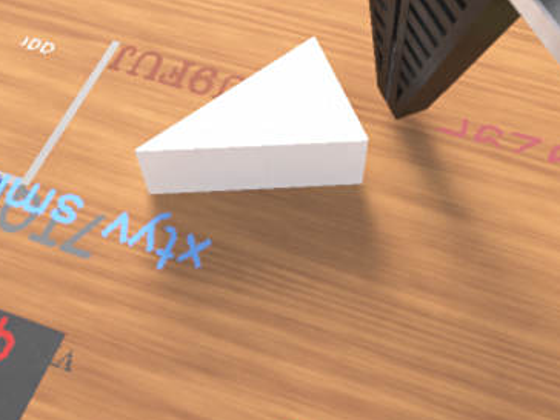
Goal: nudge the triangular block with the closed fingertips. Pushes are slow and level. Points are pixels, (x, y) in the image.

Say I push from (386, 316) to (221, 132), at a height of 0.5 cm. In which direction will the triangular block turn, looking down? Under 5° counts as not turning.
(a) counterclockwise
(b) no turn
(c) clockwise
c
